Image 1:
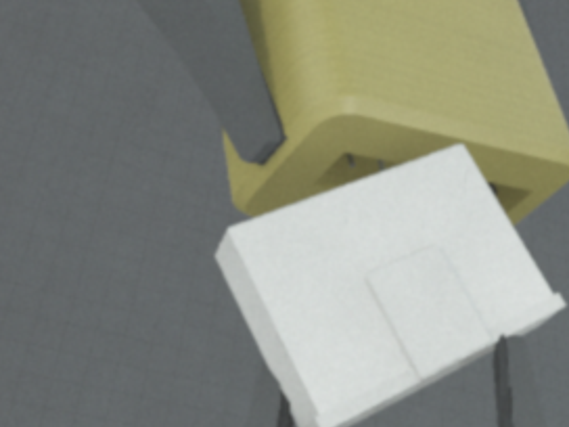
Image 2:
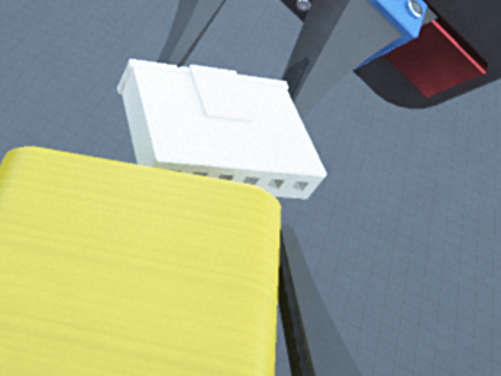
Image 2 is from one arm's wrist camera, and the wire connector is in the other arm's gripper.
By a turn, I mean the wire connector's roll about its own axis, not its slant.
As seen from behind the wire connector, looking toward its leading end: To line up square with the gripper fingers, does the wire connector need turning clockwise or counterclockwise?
Counterclockwise
